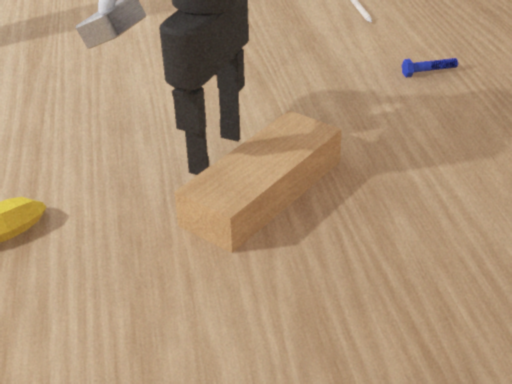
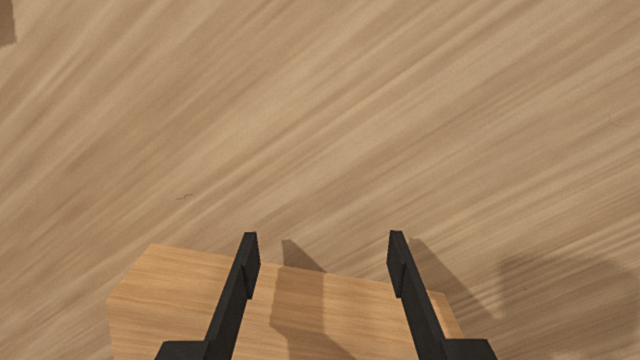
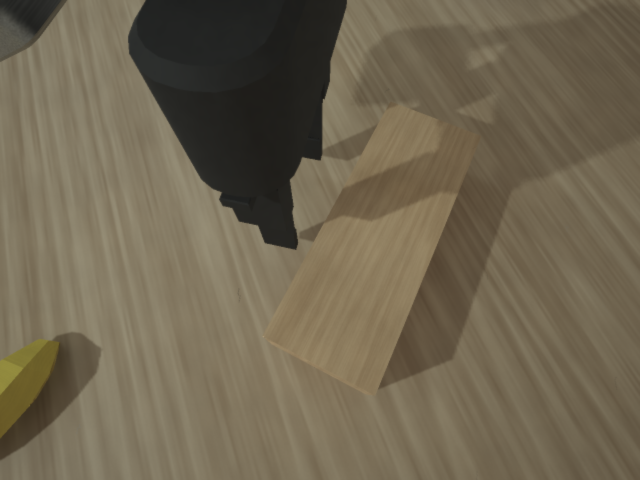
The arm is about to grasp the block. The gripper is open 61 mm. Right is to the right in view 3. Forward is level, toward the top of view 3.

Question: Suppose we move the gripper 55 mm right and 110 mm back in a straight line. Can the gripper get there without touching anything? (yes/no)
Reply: no
